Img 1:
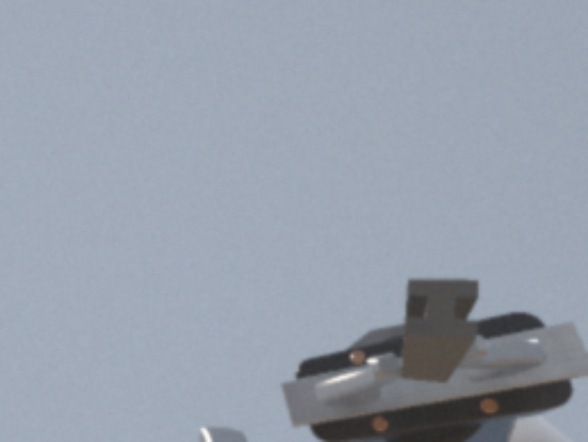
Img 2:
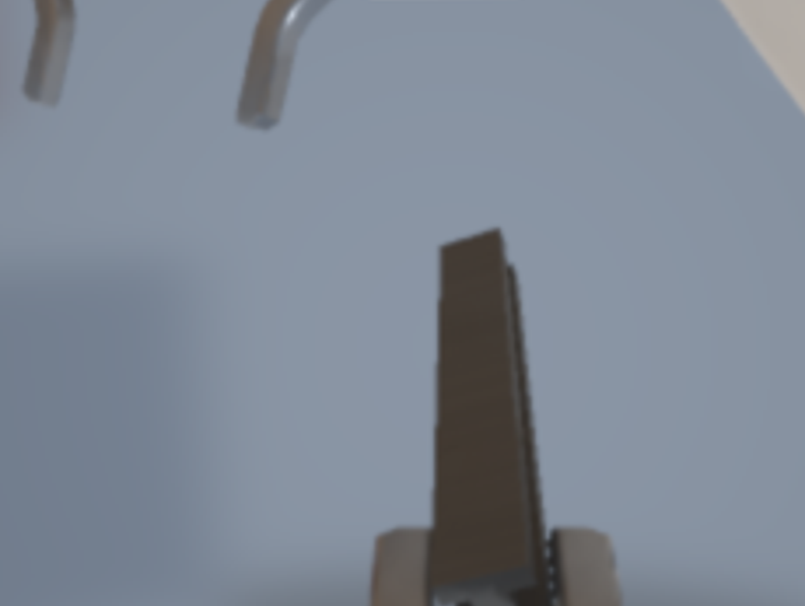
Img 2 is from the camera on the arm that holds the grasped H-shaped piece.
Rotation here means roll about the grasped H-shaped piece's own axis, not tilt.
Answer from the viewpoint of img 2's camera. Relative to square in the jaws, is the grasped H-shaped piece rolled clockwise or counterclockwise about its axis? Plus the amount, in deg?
19.7° counterclockwise

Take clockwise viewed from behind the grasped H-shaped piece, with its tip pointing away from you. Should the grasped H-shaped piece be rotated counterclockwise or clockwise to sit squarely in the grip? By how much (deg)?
19.7° clockwise

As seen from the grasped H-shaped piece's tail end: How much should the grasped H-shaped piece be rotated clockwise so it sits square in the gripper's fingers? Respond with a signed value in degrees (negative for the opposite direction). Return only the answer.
+19.7

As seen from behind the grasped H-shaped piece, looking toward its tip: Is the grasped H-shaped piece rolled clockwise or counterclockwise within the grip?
Counterclockwise
